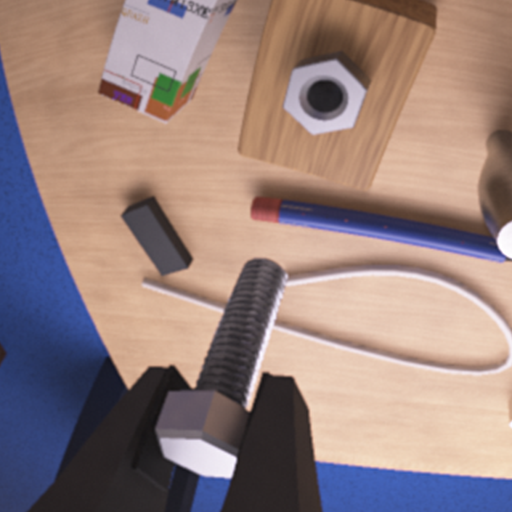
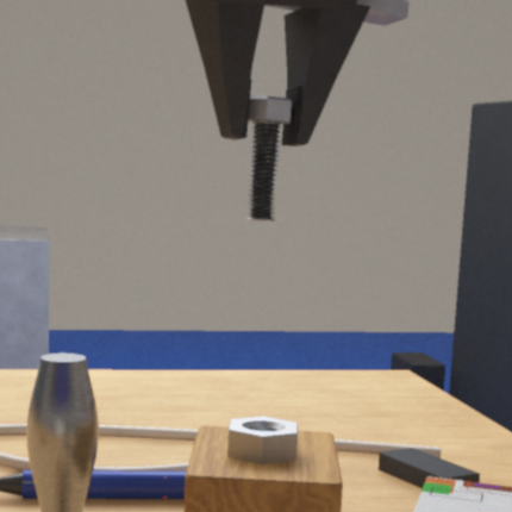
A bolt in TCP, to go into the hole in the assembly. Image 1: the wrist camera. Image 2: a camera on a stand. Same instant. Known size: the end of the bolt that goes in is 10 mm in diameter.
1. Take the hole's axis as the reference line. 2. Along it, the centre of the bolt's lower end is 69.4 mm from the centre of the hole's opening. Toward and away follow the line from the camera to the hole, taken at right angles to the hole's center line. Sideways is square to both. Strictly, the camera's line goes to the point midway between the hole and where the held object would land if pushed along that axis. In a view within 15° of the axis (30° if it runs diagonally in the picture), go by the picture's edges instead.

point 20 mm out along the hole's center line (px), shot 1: [308, 123]
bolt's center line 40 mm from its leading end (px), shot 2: [268, 101]
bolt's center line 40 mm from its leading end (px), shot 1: [203, 454]
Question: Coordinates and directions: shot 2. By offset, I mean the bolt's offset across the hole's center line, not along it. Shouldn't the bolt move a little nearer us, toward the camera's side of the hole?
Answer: Yes
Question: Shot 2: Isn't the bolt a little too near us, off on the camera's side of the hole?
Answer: No
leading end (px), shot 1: [265, 273]
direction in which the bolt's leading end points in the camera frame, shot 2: [-0.05, 0.99, 0.14]
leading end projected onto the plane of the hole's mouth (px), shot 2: [251, 417]
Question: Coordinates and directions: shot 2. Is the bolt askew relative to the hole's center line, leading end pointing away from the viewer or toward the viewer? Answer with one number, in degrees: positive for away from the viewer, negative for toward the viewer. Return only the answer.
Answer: -3.3
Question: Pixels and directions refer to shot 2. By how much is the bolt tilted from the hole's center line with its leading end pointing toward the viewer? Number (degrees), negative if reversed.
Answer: 3.3
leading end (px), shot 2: [260, 220]
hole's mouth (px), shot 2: [263, 425]
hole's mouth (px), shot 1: [323, 98]
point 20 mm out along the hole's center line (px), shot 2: [266, 369]
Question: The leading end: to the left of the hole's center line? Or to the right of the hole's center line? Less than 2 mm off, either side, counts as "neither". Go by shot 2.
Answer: left
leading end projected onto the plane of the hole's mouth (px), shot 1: [327, 130]
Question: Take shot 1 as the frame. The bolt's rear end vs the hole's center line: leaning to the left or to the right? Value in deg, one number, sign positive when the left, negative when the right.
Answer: 0.4
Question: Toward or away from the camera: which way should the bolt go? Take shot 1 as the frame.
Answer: Toward the camera
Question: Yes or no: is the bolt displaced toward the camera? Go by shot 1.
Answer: No
